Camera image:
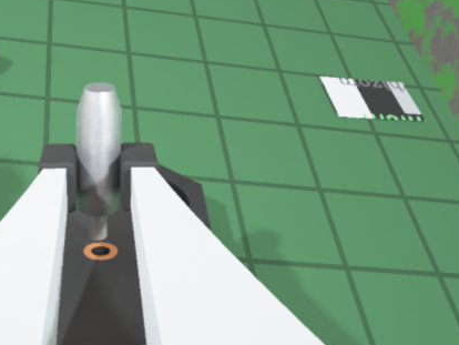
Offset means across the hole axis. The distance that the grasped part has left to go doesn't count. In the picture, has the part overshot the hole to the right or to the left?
It has overshot to the left.

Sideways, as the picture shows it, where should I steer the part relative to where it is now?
Further right

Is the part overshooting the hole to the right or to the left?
left

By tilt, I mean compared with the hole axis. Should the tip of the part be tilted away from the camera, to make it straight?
No

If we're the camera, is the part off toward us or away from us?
away from us

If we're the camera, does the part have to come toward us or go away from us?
toward us

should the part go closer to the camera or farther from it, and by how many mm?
closer to the camera, 3 mm
